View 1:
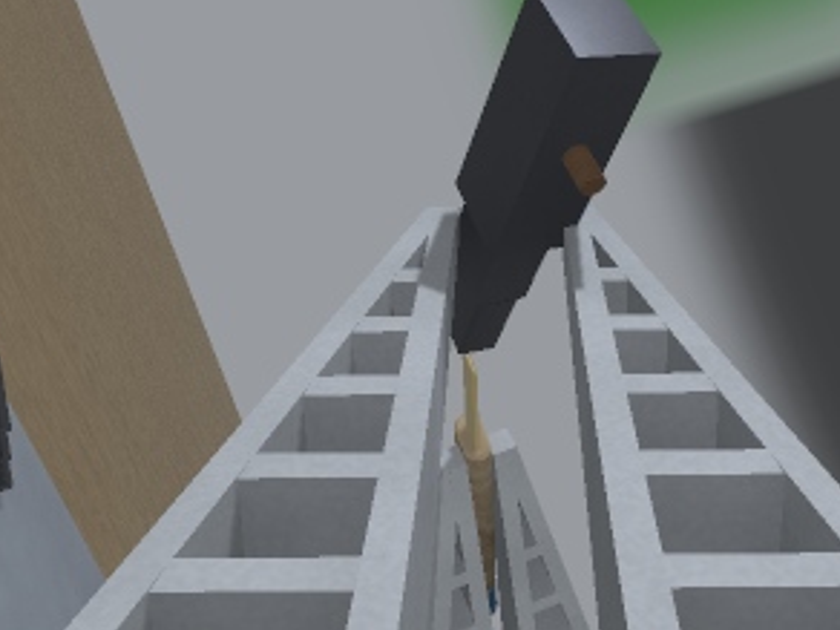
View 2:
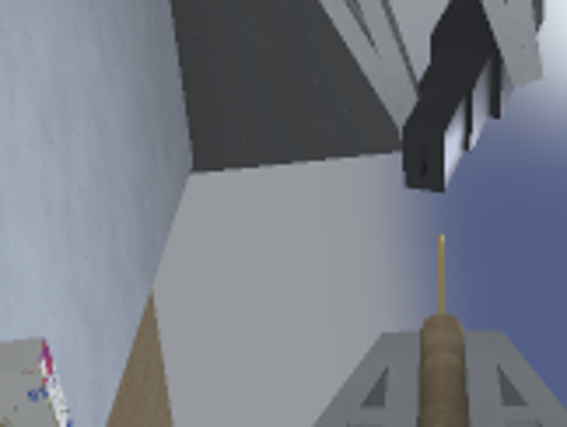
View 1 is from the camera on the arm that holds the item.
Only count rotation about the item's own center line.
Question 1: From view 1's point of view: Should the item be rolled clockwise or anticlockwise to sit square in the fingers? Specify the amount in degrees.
23° clockwise
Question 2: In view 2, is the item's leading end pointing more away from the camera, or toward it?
toward
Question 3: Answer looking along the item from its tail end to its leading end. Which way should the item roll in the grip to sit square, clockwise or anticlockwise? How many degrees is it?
23° clockwise
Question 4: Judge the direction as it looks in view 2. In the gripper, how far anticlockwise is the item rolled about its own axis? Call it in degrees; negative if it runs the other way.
-23
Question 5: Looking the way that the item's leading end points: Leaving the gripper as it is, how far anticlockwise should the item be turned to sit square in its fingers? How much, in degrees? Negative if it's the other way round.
-23
